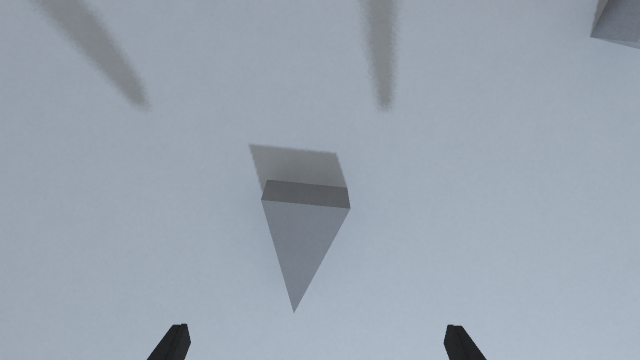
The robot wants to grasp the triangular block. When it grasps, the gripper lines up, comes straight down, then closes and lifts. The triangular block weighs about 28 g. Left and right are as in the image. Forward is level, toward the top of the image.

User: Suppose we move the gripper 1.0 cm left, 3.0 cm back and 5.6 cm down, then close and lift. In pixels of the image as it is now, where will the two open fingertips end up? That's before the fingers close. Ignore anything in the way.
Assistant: (212, 287) and (384, 288)

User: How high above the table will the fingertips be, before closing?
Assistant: 1.7 cm

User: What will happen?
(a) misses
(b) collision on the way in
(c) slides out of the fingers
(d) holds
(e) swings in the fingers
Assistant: d
